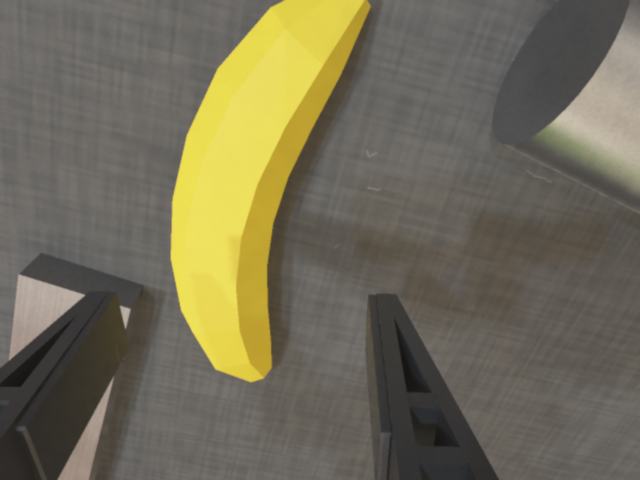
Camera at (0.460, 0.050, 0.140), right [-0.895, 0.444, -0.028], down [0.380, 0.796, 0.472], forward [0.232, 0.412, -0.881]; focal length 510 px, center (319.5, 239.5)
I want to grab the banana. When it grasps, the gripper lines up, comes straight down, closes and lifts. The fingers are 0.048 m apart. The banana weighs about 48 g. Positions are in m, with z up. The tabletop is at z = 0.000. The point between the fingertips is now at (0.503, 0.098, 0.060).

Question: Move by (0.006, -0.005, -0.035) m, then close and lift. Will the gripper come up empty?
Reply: Yes.

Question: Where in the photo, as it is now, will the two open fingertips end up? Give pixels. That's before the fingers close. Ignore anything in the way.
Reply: (141, 229) and (327, 230)
